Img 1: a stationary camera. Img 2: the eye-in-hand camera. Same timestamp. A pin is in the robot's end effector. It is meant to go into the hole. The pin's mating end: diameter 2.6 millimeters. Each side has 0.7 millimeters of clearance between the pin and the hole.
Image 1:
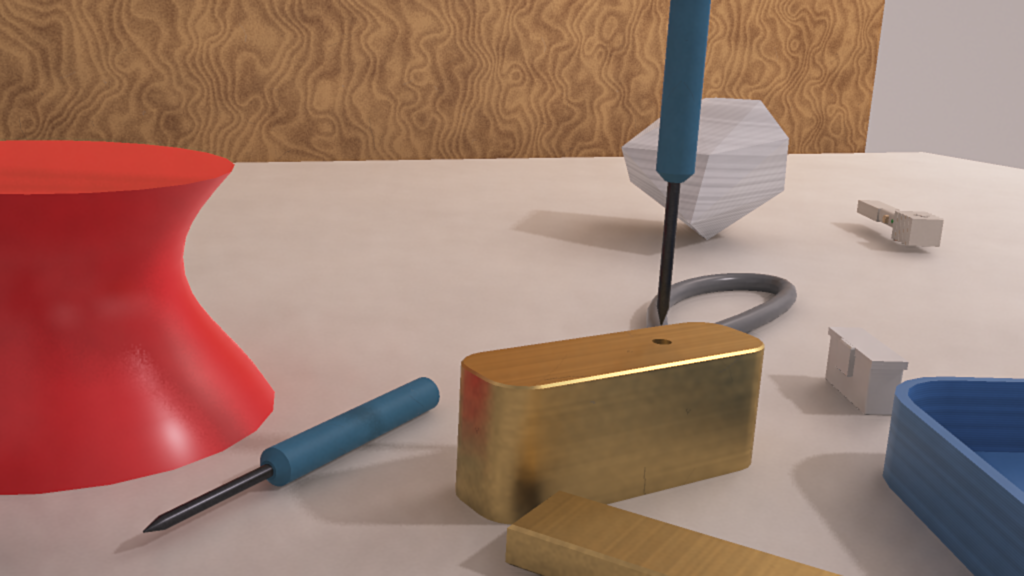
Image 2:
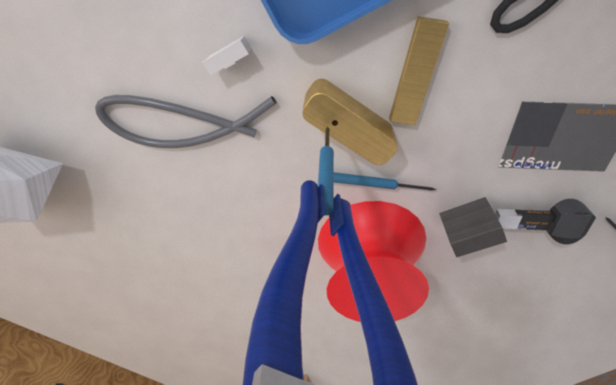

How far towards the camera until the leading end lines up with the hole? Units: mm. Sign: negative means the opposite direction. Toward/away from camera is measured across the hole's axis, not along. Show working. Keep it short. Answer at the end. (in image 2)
Image 2: leading end at (327, 126), hole at (334, 123)
Image 1: leading end at (661, 325), hole at (662, 341)
Let g be the gap along the axis, d the offset away from image 2's camera, and s the offset to the right in image 2
s ≈ -4.5 mm
In image 2 it looks 2.2 mm out along the axis: 0.42 g + 0.91 d + 0.02 s = 2.2
In image 1 it looks 3.4 mm out along the axis: 0.96 g + 0.06 d - 0.28 s = 3.4
Solving: g = 2.1 mm, d = 1.5 mm
Answer: 1.5
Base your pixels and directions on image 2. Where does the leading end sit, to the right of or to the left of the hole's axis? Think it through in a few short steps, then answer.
Leading end at (327, 126), hole at (334, 123)
Gap along the axis ≈ 2.2 mm
Pushed straight in, it lands at (327, 125)
Its miss has a component of 7.1 px to the left
Scale that way ≈ 1.59 px/mm
Offset = 7.1 / 1.59 = 4.5 mm
Answer: left
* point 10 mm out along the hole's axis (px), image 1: (666, 294)
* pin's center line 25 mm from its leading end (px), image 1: (672, 206)
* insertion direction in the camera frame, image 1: [-0.05, 0.97, 0.25]
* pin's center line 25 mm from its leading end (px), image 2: (327, 145)
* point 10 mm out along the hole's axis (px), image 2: (334, 130)
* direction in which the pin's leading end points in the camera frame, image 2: [0.06, -0.58, 0.81]
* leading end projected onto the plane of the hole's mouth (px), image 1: (660, 335)
